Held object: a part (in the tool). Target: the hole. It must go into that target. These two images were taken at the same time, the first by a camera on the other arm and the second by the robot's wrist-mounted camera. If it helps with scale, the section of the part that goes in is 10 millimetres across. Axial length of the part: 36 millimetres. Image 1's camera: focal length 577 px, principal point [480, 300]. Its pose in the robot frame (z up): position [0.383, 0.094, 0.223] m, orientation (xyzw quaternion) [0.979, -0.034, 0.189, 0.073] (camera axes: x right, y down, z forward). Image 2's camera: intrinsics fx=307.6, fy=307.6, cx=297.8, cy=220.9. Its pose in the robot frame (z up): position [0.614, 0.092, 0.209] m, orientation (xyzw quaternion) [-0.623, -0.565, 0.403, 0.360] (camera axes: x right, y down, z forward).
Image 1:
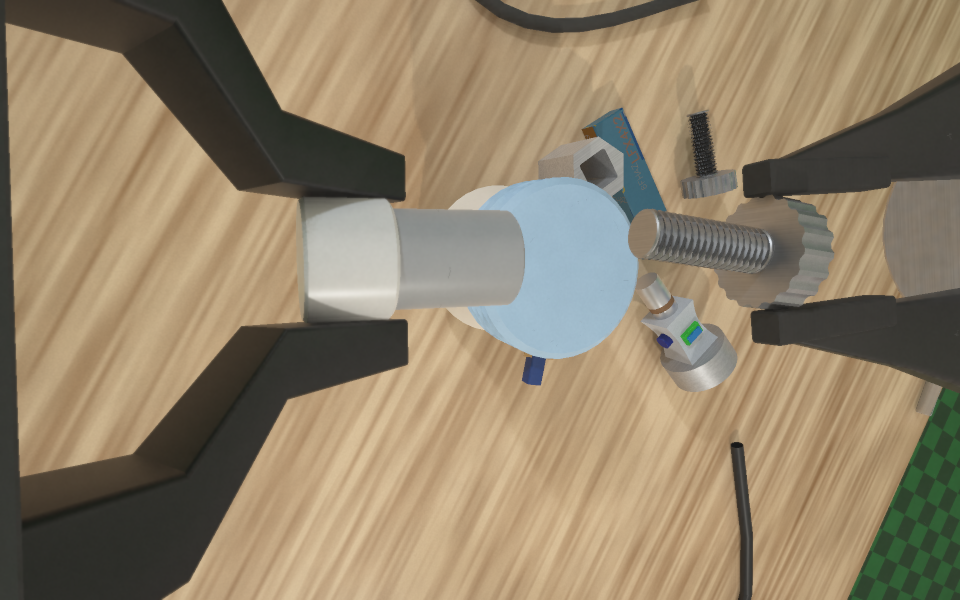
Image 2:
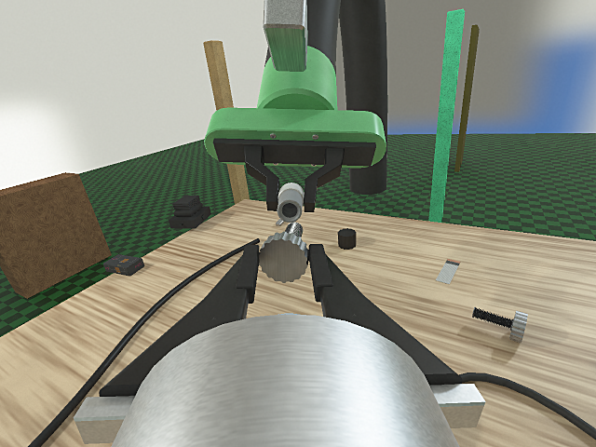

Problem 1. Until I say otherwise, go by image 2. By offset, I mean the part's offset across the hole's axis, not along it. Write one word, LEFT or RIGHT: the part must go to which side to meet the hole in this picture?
LEFT
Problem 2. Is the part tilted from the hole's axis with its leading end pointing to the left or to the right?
right
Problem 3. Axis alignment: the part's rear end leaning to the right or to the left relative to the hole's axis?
left
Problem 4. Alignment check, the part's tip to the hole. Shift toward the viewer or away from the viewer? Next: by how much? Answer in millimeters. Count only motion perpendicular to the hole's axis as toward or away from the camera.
away, 0.5 mm
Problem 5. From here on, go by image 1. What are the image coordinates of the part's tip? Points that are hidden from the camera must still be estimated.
[641, 233]
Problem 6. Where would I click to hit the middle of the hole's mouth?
[506, 257]
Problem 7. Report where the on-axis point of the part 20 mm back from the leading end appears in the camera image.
[723, 246]
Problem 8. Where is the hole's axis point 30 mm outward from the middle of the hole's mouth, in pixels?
[648, 256]
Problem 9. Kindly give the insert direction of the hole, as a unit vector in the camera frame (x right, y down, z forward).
[-0.94, 0.04, -0.35]
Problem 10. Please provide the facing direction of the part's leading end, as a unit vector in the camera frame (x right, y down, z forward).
[-0.93, -0.09, -0.35]
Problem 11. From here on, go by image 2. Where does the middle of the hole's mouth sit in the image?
[289, 211]
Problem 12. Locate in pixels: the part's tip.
[294, 229]
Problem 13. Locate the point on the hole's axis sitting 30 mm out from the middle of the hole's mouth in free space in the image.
[287, 230]
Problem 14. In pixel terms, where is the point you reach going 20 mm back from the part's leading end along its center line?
[288, 245]
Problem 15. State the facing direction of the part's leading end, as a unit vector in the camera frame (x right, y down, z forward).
[0.15, -0.39, 0.91]
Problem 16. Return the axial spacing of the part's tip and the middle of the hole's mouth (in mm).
28.6 mm
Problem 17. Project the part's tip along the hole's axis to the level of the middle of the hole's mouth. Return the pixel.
[296, 211]
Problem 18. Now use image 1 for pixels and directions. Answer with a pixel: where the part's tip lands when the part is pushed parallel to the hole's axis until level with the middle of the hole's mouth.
[505, 232]
